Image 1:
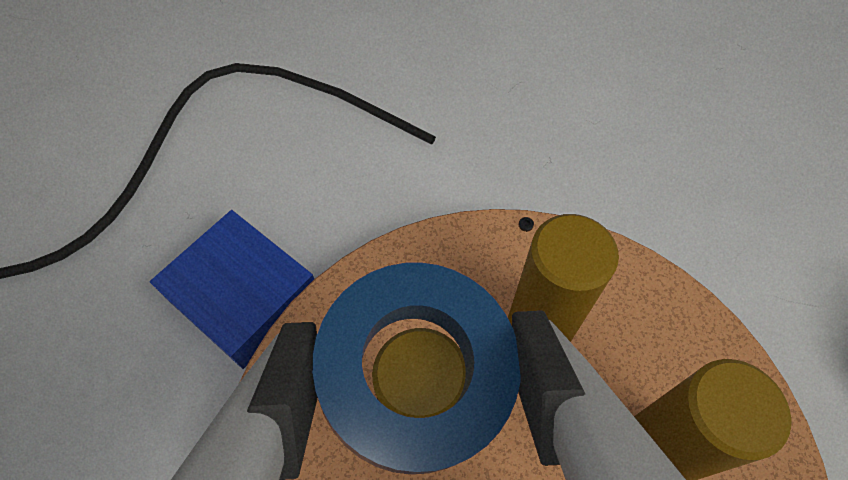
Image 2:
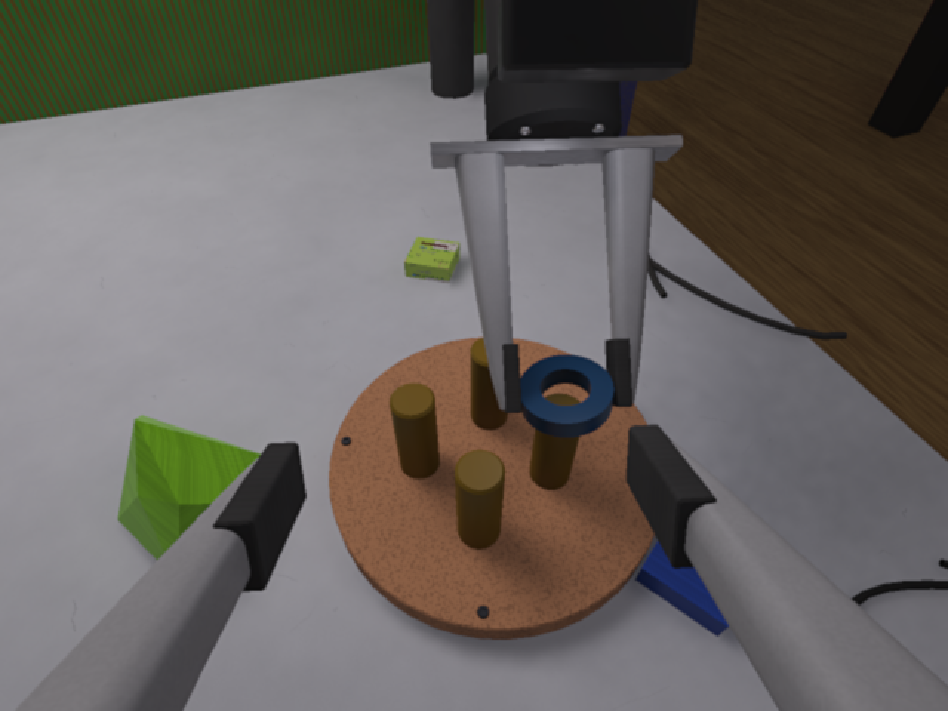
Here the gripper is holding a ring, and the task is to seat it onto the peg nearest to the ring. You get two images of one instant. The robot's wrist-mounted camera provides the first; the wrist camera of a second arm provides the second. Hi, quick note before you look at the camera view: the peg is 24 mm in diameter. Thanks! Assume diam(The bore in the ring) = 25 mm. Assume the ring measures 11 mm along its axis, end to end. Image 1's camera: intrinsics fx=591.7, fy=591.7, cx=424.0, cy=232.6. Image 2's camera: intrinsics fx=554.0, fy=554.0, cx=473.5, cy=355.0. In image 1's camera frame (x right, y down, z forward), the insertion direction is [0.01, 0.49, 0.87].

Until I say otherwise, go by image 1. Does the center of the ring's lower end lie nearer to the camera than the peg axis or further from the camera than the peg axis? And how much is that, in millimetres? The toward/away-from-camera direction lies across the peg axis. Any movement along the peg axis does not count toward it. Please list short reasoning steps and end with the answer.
Image 1: lower end at (413, 369), peg at (420, 371)
Image 2: lower end at (565, 401), peg at (561, 409)
Let g be the gap along the axis, d the offset away from image 1's camera, and s the offset to the right in image 1
s ≈ -1.5 mm
In image 1 it looks 0.6 mm out along the axis: 0.28 g + 0.96 d + 0.02 s = 0.6
In image 2 it looks 4.4 mm out along the axis: 0.61 g - 0.74 d - 0.27 s = 4.4
Solving: g = 5.4 mm, d = -0.9 mm
So: nearer, 0.9 mm

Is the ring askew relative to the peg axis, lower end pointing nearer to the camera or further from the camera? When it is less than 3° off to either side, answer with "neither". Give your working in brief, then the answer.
Lower end at (413, 369)
10 mm back along its center line: (418, 360)
If it were straight, that would be at (412, 356)
The difference has a component of 3.7 px nearer to the camera
At about 4.38 px/mm, that's 3.7 / 4.38 = 0.8 mm
Its tail end leans asin(0.8 / 10) = 5° that way, so its lower end points further from the camera
So: further

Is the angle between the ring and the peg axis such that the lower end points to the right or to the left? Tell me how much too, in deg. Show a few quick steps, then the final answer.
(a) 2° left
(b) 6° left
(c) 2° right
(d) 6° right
Lower end at (413, 369)
10 mm back along its center line: (418, 360)
If it were straight, that would be at (412, 356)
The difference has a component of 5.1 px to the right
At about 4.49 px/mm, that's 5.1 / 4.49 = 1.1 mm
Its tail end leans asin(1.1 / 10) = 6° that way, so its lower end points to the left
So: b
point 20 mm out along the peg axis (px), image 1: (418, 345)
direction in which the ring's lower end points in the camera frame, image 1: [-0.11, 0.42, 0.90]
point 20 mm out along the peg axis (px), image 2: (566, 384)
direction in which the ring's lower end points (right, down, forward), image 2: [0.12, 0.72, 0.68]
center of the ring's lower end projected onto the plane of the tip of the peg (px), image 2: (564, 408)
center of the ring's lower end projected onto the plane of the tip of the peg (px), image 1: (414, 376)

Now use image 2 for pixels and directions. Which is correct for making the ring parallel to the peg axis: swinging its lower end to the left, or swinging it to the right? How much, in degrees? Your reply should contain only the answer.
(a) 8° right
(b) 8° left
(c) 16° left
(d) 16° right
b

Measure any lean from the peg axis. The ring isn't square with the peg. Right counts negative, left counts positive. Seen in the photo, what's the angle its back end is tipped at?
8°
